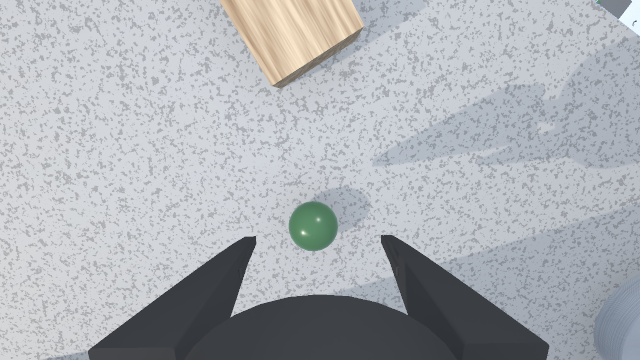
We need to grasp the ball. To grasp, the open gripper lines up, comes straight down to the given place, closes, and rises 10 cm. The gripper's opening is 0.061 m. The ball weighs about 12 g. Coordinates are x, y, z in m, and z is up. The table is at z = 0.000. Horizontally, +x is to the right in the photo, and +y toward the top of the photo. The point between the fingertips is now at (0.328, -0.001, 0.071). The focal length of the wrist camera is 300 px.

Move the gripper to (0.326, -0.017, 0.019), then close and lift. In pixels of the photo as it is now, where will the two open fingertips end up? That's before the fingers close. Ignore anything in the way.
(268, 226) and (359, 225)

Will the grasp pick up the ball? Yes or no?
Yes

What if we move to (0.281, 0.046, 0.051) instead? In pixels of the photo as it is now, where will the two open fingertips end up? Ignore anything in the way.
(167, 137) and (286, 136)
